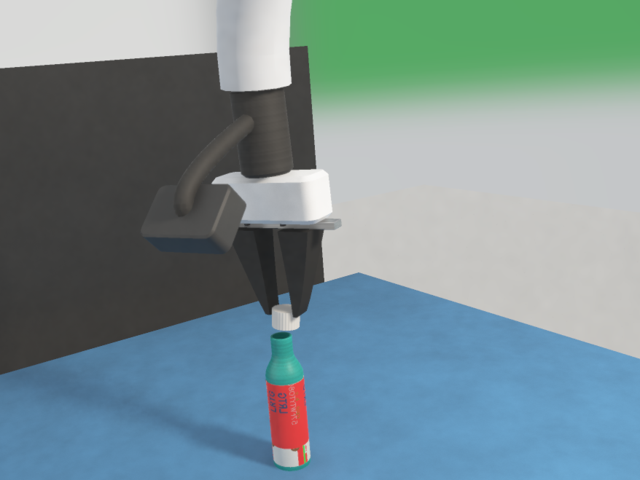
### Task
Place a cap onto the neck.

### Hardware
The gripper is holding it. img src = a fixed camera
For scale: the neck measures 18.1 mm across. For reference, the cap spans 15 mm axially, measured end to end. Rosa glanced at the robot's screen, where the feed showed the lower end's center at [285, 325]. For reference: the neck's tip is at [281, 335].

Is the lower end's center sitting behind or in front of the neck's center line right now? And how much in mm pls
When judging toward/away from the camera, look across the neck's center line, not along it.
Unclear from this view: somewhere between 6.0 mm in front and 4.0 mm behind. I'd look again from closer, or from another side.
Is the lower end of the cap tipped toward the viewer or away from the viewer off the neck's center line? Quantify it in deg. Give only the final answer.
0°
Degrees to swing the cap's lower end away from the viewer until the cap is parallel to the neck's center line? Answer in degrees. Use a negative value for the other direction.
0
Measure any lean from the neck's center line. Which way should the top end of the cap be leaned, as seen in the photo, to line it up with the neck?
Left
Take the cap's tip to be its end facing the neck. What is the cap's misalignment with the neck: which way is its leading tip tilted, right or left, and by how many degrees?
Left, 5 degrees
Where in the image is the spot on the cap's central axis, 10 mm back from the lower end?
[285, 314]
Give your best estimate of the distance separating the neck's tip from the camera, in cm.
58.8 cm
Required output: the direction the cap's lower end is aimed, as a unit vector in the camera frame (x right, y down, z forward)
[-0.01, 0.97, 0.25]
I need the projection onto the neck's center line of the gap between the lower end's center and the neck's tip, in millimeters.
8.2
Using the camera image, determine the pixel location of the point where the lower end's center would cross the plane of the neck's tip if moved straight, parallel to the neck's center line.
[286, 335]
